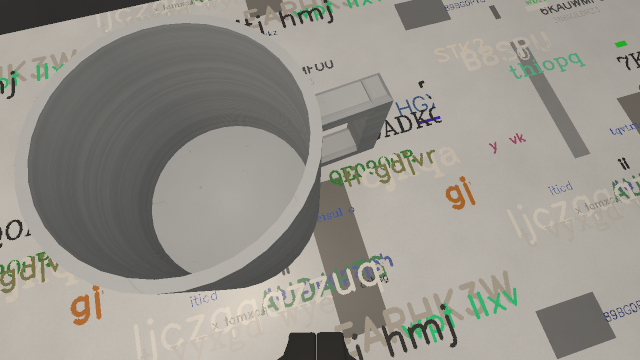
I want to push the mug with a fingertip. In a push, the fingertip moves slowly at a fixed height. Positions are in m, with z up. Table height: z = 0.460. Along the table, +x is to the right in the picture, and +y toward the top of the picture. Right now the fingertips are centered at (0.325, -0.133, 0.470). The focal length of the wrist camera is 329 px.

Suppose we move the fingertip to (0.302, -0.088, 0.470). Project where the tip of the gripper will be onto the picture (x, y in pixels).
(266, 244)

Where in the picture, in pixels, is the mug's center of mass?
(230, 177)

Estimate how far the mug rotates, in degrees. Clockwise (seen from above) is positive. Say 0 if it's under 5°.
0
